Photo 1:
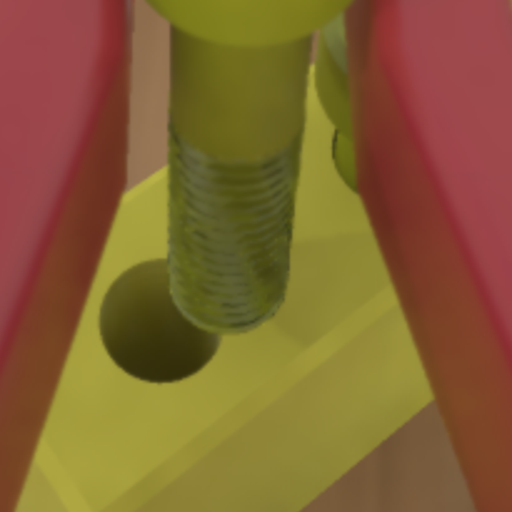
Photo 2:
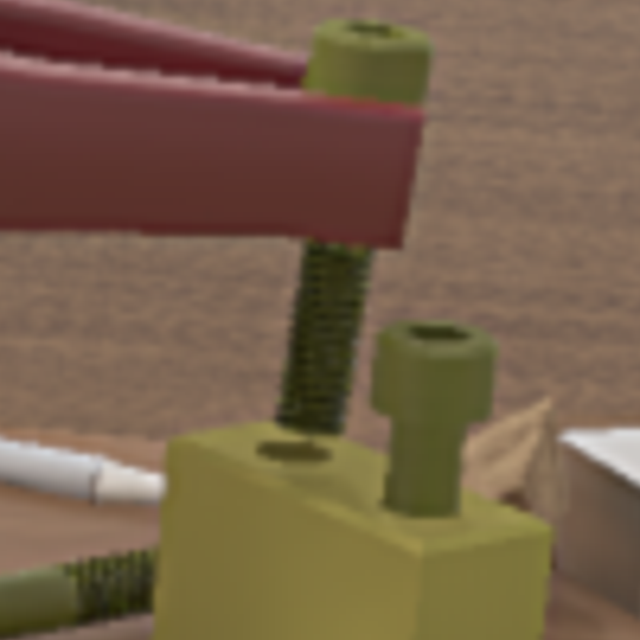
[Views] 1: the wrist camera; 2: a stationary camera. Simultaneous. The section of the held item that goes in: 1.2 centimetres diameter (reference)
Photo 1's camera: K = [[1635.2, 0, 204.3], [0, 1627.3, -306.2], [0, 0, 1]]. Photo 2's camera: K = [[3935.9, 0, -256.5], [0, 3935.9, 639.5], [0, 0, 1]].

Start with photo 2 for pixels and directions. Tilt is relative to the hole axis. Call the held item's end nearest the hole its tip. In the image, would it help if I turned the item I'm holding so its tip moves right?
Yes
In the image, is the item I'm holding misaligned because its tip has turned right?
No
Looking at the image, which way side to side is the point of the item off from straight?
Left
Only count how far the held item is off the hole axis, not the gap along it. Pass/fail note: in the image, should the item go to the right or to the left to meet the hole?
To the left
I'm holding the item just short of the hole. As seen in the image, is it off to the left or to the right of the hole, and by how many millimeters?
To the right, 2 mm
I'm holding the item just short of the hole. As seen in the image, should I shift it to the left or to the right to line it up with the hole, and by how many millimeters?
To the left, 2 mm
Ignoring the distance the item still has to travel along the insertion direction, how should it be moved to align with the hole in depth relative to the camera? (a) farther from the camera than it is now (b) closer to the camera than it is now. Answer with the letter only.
a
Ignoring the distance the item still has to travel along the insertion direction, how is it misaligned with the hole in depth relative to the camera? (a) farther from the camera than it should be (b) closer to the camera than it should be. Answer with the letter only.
b
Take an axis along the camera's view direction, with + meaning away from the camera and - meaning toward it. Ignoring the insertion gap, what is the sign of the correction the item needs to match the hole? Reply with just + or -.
+
